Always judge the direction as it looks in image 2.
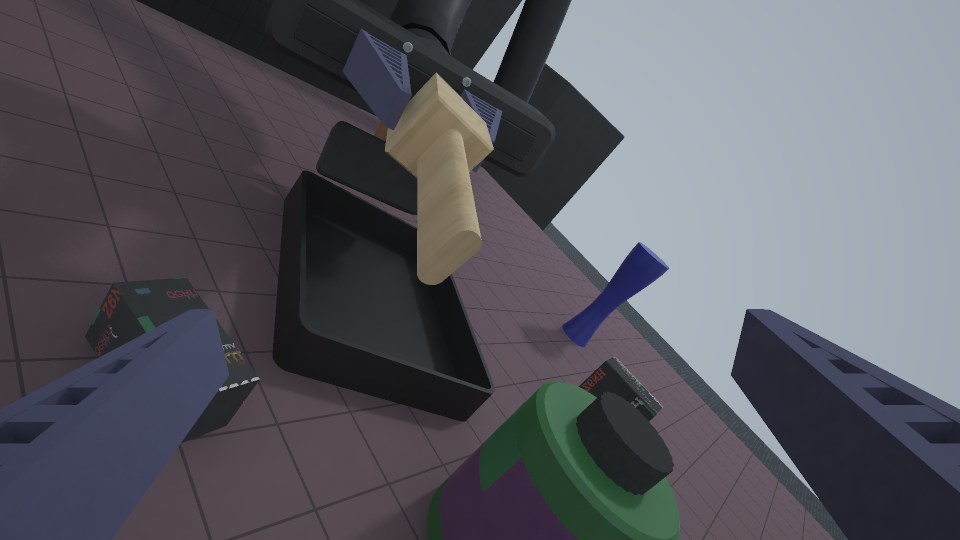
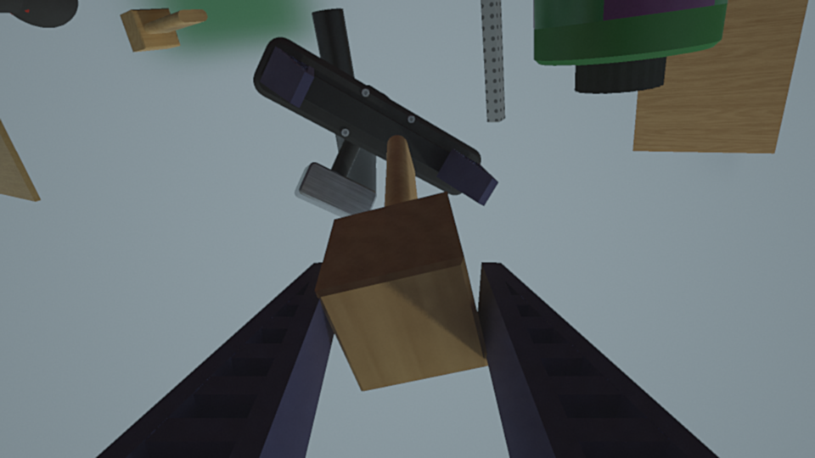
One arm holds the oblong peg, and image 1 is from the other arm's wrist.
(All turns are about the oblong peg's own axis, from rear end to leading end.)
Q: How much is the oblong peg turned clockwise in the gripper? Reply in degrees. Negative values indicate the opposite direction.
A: -15
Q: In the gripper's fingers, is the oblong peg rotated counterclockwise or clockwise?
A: counterclockwise
